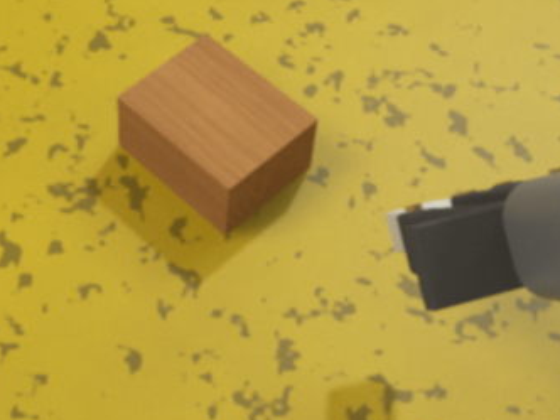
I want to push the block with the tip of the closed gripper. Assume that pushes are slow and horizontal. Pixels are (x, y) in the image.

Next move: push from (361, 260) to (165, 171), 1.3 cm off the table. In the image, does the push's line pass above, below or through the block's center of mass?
Below it

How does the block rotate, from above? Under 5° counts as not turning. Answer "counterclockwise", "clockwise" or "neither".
clockwise
